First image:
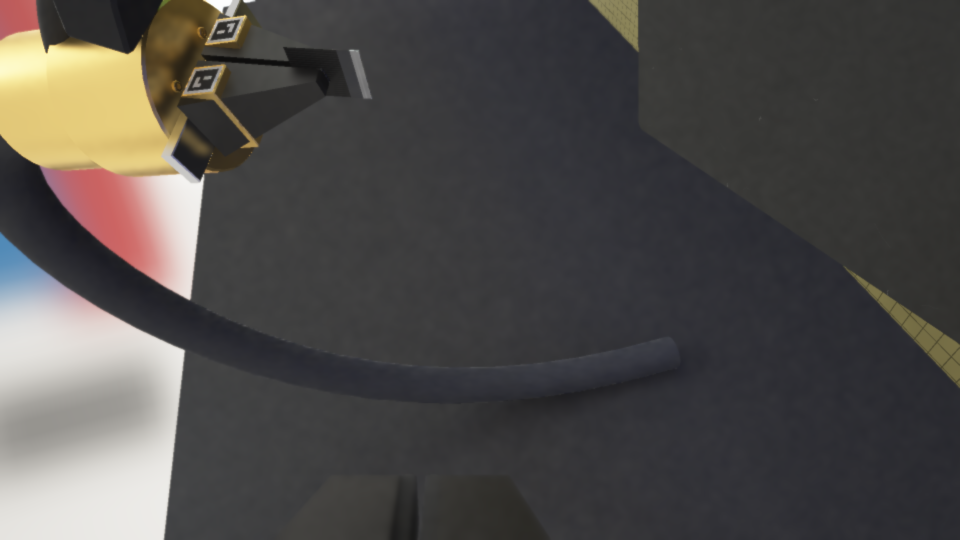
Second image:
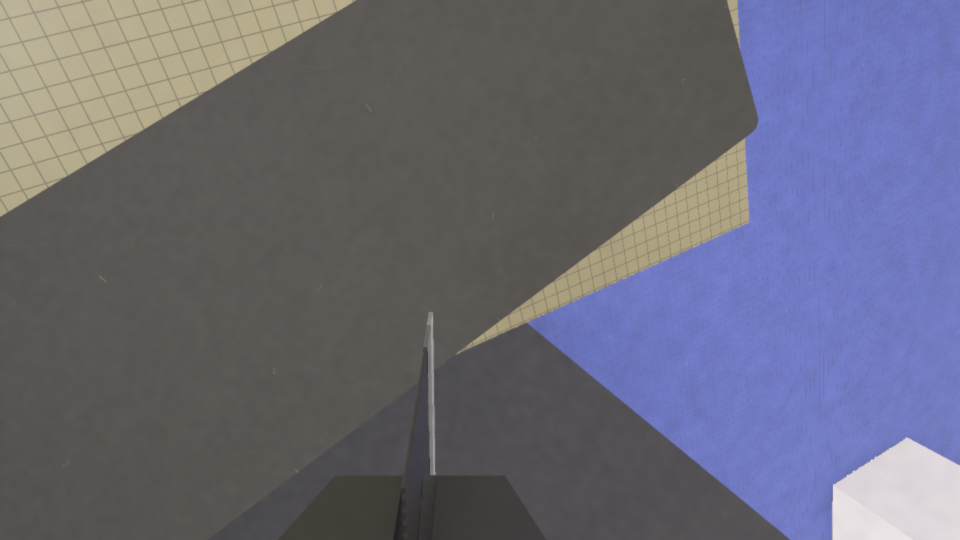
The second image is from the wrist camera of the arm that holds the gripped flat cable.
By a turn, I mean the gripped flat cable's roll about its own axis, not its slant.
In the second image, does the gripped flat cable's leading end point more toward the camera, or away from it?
away
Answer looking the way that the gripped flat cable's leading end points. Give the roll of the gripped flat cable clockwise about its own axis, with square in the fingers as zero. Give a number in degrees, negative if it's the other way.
0
